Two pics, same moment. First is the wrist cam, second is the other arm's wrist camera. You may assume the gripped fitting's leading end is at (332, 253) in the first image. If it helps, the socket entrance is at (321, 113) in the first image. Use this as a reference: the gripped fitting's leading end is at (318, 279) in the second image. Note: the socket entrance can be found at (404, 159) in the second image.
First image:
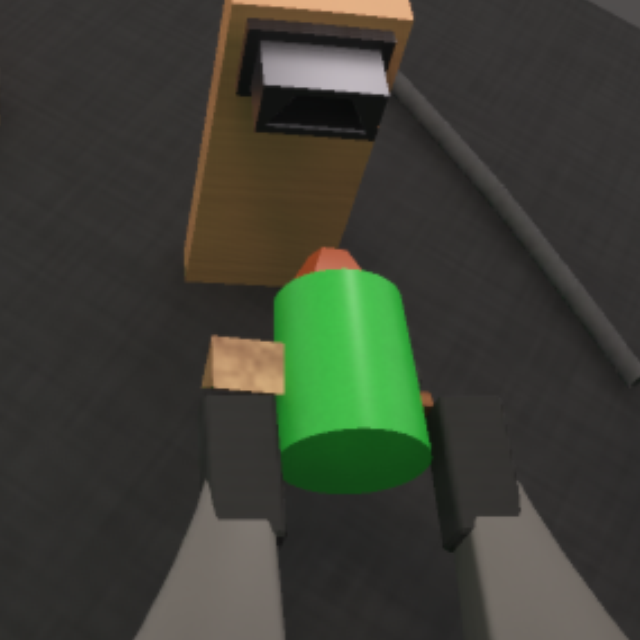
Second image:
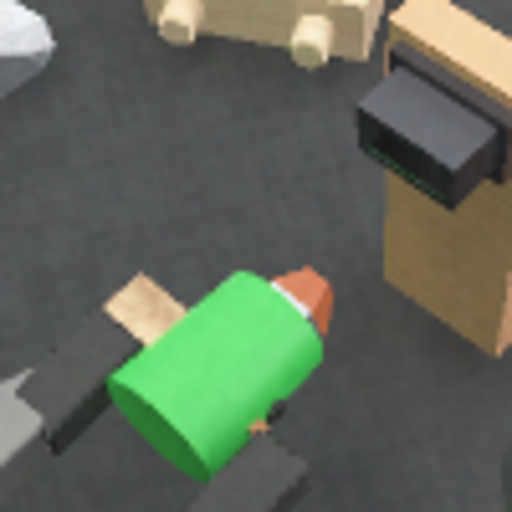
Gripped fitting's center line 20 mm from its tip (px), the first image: (345, 378)
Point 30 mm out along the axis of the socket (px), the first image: (342, 281)
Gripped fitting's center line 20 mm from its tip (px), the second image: (220, 372)
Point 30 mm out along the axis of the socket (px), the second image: (261, 293)
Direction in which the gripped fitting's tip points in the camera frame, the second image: [0.66, -0.67, 0.34]
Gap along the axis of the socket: 2.00 cm
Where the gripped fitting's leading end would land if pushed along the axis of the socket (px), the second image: (408, 193)
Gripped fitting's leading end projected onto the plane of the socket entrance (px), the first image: (318, 147)
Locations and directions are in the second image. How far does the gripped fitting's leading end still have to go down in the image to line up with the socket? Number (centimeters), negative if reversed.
-0.40
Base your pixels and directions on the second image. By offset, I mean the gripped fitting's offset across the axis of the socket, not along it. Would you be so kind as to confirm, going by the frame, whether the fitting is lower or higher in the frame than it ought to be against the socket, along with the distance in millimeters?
Lower, 4.0 mm
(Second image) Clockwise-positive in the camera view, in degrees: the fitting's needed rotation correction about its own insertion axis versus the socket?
-6°
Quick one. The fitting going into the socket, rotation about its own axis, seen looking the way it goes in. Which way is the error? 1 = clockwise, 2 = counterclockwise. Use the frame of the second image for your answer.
1
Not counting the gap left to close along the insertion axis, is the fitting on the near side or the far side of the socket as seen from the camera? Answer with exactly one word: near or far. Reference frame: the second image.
far
